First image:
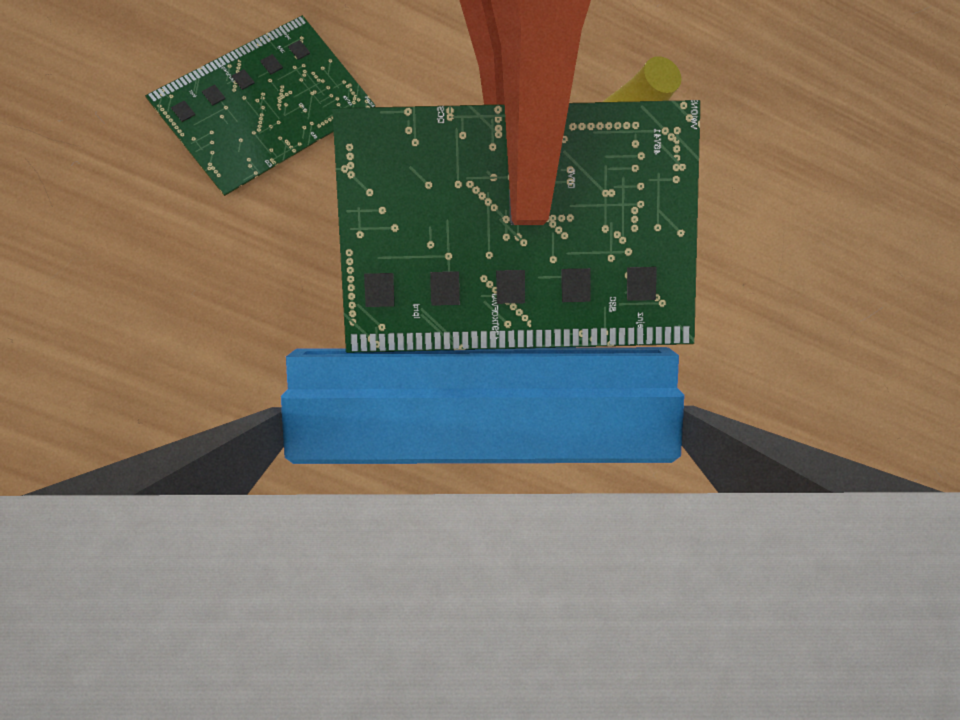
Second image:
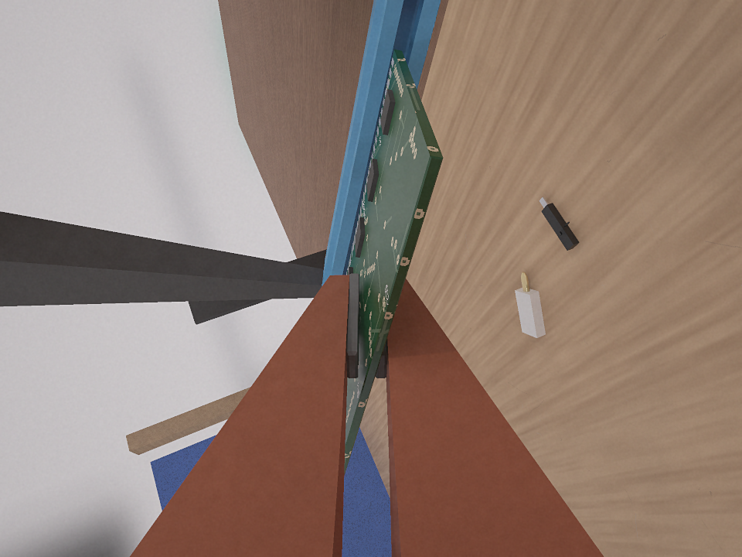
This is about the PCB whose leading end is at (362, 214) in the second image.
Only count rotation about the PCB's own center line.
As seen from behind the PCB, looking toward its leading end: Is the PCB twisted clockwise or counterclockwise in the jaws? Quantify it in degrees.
Clockwise, 11°
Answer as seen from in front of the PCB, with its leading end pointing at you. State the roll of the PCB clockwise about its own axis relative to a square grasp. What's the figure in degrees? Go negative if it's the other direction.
-11
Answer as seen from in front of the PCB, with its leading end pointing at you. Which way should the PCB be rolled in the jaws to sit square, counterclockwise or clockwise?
Clockwise
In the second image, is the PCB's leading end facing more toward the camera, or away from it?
Away
